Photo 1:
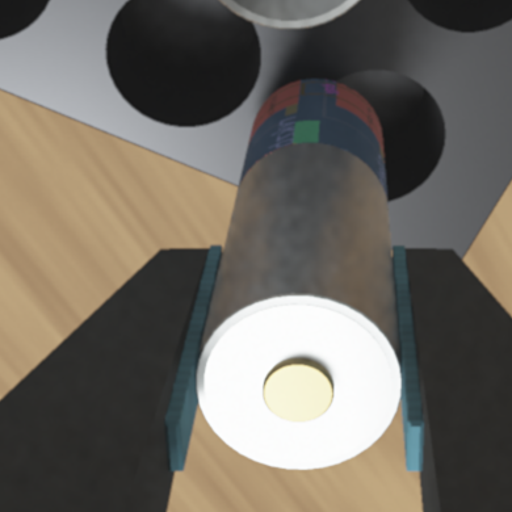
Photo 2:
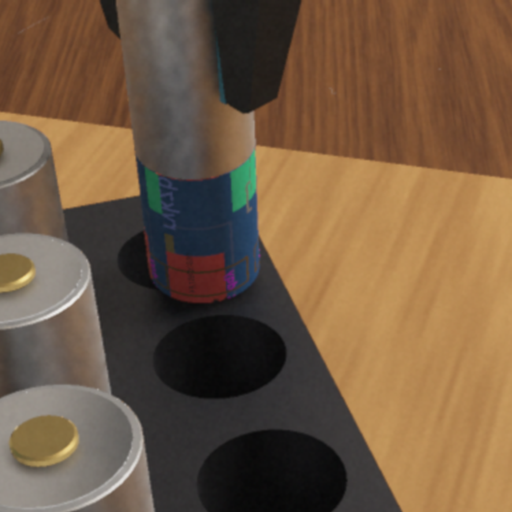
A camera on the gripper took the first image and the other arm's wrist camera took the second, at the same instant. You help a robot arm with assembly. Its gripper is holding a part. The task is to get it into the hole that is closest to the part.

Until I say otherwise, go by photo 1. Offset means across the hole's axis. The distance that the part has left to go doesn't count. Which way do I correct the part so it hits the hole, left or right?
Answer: right

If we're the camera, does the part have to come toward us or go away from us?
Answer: away from us

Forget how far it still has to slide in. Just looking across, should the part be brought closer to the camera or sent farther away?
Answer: farther away

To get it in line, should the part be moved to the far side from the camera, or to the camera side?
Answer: To the far side from the camera, 2.7 mm.

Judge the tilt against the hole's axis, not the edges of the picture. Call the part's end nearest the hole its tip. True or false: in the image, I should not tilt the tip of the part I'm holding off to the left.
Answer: False

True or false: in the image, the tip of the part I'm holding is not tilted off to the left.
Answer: True

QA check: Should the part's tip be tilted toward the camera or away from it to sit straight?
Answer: The tip should be tilted 4° toward the camera.

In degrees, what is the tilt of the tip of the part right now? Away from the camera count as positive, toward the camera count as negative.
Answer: +4°
